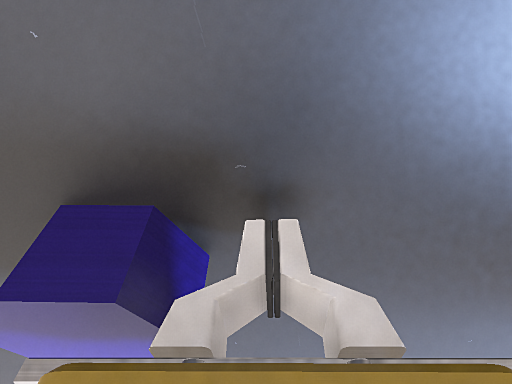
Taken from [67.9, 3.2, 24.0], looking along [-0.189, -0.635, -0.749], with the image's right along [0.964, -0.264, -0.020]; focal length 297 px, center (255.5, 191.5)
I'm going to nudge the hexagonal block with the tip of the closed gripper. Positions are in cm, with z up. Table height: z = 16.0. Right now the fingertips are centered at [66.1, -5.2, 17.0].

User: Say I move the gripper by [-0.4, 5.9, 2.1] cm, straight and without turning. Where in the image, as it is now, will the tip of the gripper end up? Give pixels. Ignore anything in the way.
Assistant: [183, 135]

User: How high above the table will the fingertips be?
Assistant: 3.1 cm

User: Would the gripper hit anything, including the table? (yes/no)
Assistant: no
